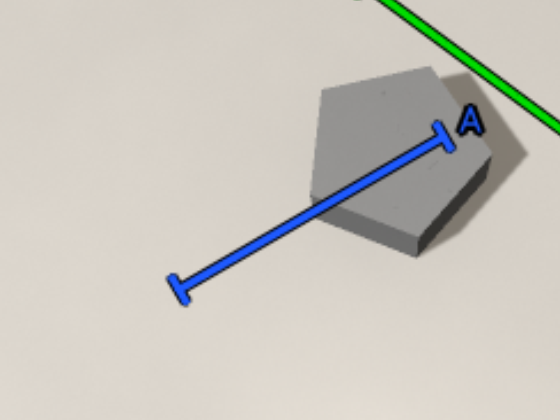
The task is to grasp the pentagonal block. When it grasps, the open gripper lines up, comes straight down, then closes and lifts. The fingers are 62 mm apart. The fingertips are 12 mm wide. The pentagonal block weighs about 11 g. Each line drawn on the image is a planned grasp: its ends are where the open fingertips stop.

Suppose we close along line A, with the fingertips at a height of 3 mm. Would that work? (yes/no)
no
